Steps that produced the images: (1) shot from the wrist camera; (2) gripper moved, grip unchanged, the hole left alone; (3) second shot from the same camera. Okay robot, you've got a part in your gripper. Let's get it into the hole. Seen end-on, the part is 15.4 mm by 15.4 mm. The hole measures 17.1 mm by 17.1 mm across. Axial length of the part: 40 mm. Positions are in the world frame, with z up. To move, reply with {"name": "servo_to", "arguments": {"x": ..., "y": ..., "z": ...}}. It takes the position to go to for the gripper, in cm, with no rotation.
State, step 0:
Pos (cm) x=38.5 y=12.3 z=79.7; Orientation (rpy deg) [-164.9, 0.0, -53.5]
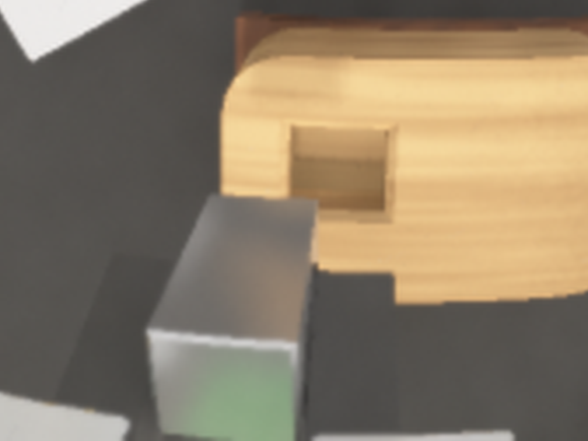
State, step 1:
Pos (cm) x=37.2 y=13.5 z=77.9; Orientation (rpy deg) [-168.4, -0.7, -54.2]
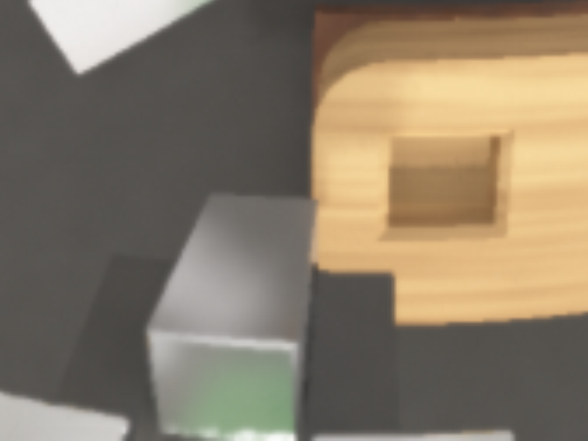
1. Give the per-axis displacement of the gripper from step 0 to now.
x=-1.3 y=1.2 z=-1.8
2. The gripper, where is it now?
x=37.2 y=13.5 z=77.9
